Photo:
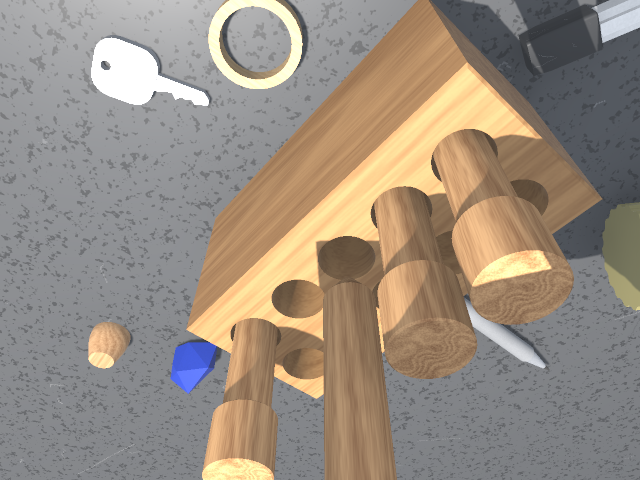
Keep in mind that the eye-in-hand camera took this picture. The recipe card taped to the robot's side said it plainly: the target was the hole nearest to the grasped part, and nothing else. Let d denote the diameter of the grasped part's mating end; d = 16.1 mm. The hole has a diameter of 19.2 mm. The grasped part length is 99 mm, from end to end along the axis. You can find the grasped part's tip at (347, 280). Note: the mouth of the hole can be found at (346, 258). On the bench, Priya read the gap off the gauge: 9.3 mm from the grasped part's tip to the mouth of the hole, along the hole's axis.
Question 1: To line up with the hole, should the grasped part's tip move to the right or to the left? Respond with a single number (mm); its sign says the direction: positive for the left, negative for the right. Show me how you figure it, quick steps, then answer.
Tip at (347, 280), hole at (346, 258)
Gap along the axis ≈ 9.3 mm
Pushed straight in, it lands at (346, 261)
Its miss has a component of 0.2 px to the left
Scale that way ≈ 3.0 px/mm
Offset = 0.2 / 3.0 = 0.1 mm
=> -0.1

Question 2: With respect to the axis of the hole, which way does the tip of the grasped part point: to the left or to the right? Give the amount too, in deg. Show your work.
Tip at (347, 280)
50 mm back along its center line: (356, 416)
If it were straight, that would be at (356, 417)
The difference has a component of 0.1 px to the right
At about 4.06 px/mm, that's 0.1 / 4.06 = 0.0 mm
Its rear end leans asin(0.0 / 50) = 0° that way
=> 0°

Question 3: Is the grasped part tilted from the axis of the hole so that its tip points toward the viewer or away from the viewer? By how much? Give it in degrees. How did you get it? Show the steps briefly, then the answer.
Tip at (347, 280)
50 mm back along its center line: (356, 416)
If it were straight, that would be at (356, 417)
The difference has a component of 0.1 px toward the viewer
At about 2.38 px/mm, that's 0.1 / 2.38 = 0.0 mm
Its rear end leans asin(0.0 / 50) = 0° that way
=> 0°

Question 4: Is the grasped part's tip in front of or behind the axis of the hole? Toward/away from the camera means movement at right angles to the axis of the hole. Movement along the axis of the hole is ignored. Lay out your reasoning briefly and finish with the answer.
Tip at (347, 280), hole at (346, 258)
Gap along the axis ≈ 9.3 mm
Pushed straight in, it lands at (346, 261)
Its miss has a component of 3.0 px away from the viewer
Scale that way ≈ 2.29 px/mm
Offset = 3.0 / 2.29 = 1.3 mm
=> behind
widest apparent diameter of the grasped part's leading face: 10 px
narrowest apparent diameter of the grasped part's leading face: 8 px
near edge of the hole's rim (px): (345, 236)
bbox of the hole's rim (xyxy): [318, 236, 375, 280]
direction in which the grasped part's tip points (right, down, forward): [0.00, -0.61, 0.80]
